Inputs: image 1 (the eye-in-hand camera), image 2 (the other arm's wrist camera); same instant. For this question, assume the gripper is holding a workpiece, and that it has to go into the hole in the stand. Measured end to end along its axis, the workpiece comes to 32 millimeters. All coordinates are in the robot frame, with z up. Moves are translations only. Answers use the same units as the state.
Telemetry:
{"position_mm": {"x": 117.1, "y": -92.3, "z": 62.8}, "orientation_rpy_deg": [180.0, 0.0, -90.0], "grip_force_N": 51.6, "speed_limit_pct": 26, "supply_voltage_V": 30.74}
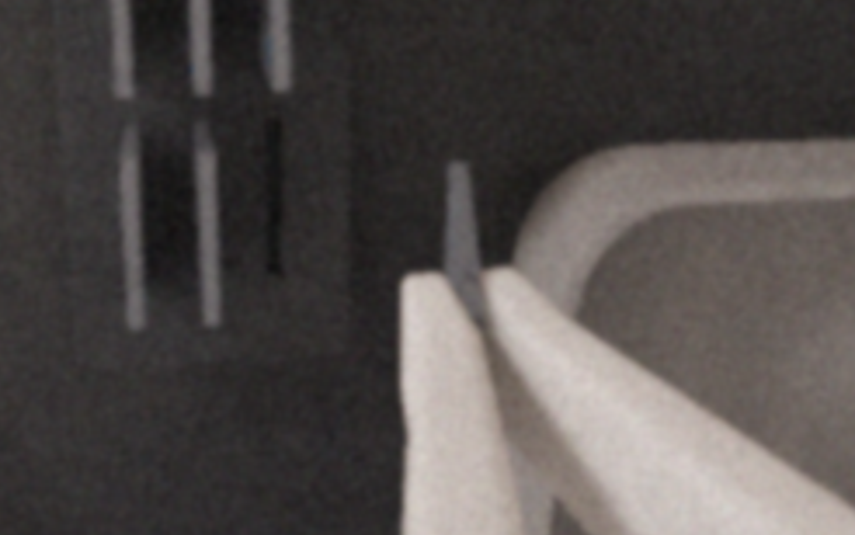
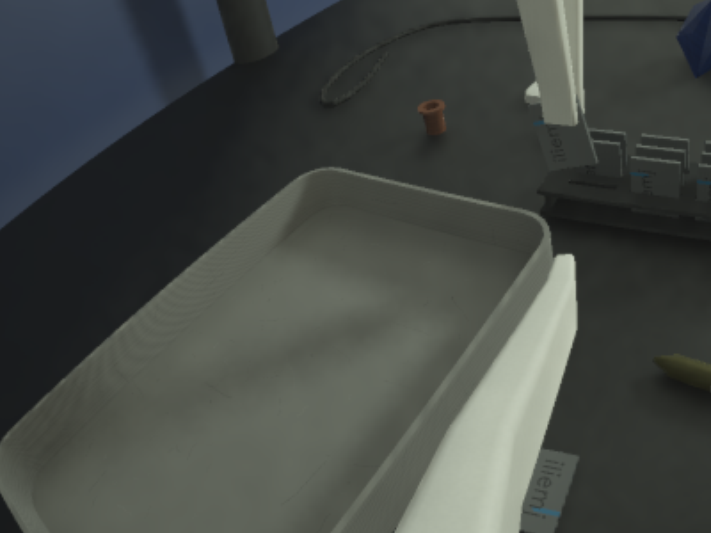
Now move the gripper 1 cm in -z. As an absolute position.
{"x": 117.1, "y": -92.3, "z": 52.8}
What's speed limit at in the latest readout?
26%
